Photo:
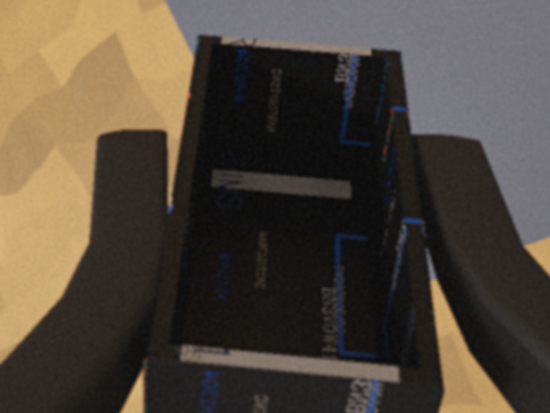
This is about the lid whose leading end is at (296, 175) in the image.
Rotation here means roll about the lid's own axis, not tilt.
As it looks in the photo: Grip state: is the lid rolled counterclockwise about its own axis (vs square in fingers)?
No
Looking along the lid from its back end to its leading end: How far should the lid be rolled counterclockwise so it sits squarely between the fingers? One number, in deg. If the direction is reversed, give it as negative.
-7
